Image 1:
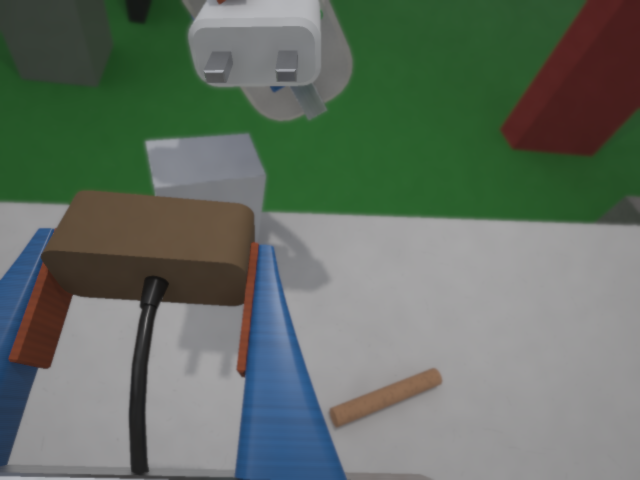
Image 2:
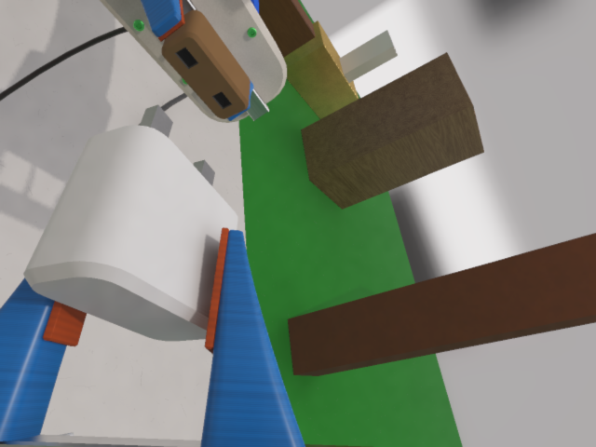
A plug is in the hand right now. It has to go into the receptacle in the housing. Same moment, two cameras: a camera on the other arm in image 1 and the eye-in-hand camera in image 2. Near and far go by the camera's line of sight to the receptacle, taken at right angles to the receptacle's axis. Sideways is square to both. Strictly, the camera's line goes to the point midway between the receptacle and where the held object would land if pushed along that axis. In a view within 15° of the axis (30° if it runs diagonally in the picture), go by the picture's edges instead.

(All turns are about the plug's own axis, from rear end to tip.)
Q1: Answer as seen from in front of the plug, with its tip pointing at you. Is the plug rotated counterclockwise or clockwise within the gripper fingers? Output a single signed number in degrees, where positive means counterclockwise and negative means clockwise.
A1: -26.0

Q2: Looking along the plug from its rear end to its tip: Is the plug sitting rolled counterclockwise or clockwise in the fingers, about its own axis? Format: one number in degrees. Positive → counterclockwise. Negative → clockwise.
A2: 26.0

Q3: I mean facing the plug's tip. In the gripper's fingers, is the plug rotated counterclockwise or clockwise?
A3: clockwise

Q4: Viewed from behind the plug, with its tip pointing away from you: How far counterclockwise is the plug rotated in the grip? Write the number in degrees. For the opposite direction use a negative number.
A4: 26.0
